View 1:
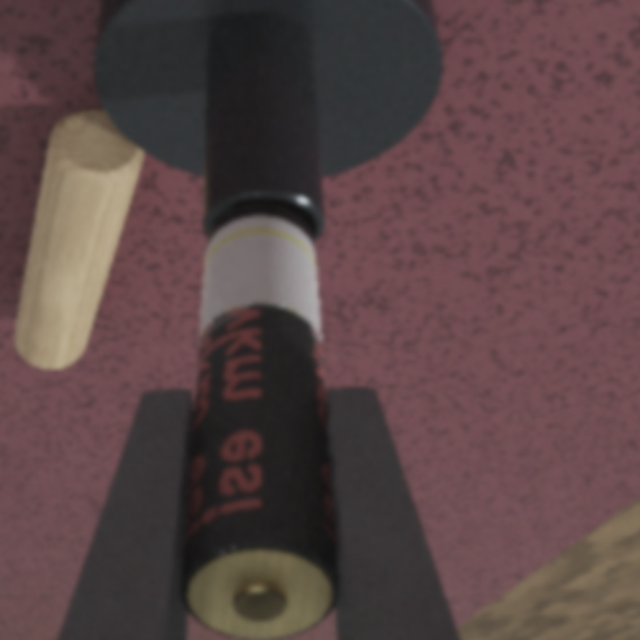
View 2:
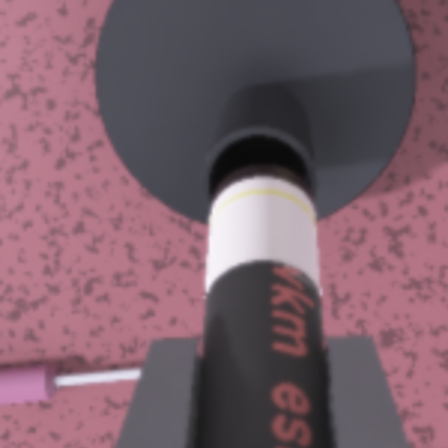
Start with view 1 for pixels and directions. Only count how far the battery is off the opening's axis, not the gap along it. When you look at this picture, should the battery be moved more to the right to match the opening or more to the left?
right
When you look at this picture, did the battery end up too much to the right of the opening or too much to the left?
left
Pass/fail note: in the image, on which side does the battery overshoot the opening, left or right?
Left
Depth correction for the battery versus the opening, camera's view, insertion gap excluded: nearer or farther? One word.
farther
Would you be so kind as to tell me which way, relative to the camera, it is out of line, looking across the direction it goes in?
Toward the camera
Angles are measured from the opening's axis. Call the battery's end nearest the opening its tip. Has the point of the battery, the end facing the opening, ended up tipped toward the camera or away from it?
Away from it
